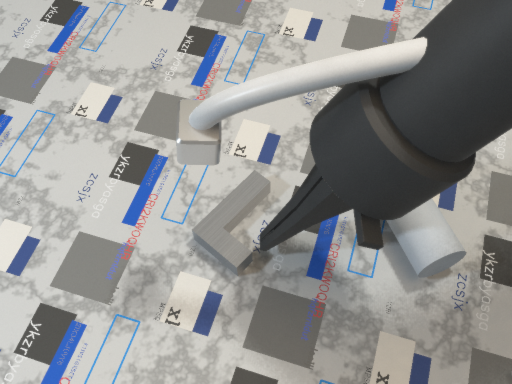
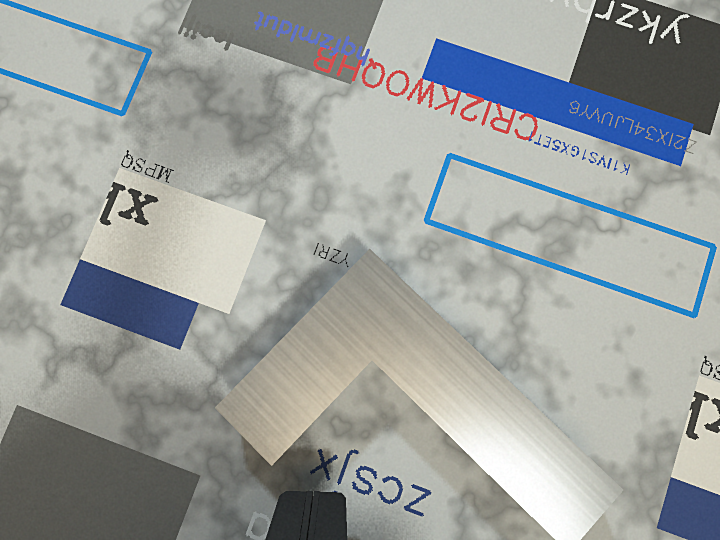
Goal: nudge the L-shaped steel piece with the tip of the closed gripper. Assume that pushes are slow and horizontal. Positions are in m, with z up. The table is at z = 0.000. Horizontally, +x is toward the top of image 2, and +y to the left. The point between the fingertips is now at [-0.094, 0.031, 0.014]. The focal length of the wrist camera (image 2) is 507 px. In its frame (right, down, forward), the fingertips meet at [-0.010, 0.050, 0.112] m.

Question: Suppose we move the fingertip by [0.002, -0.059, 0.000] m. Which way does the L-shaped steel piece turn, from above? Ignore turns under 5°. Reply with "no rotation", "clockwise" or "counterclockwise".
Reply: counterclockwise

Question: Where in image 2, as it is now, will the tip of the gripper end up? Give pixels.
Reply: [581, 488]

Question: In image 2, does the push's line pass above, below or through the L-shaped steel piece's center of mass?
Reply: Below it
